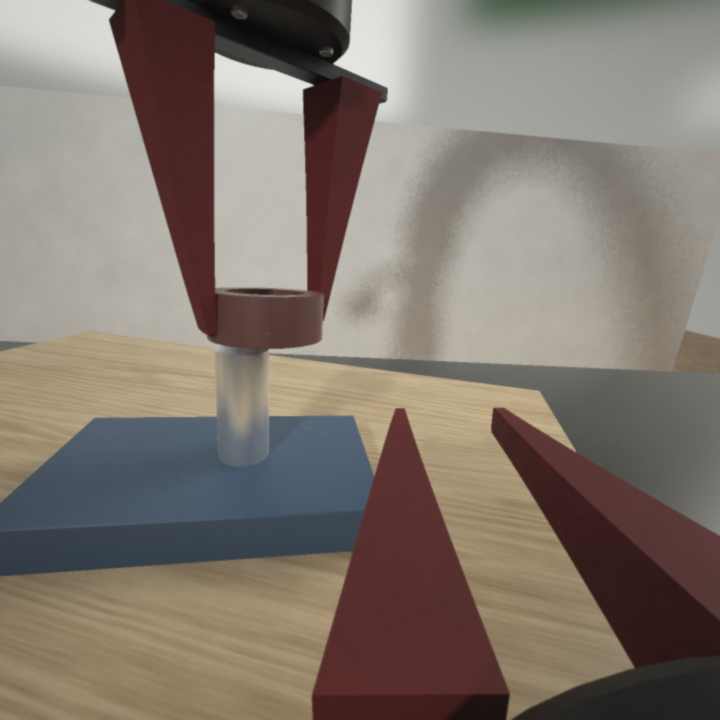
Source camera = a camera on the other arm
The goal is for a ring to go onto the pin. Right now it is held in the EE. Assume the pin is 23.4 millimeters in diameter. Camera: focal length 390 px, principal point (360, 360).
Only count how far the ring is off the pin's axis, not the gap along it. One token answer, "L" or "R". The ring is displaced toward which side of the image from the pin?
R
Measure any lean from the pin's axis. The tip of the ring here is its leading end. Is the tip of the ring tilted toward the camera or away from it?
toward
